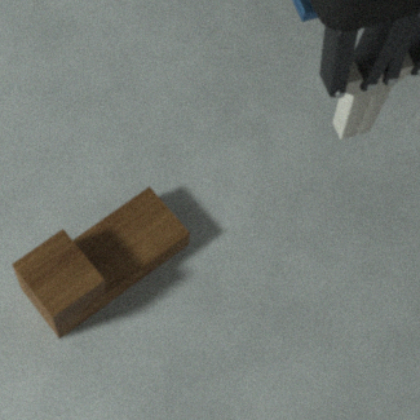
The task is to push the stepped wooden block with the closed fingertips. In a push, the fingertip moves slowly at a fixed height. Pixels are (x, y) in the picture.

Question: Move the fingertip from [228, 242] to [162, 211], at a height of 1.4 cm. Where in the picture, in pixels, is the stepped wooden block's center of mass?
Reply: [91, 266]

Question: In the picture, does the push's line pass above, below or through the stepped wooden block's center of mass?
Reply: Above it

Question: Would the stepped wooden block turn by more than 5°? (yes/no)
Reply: yes
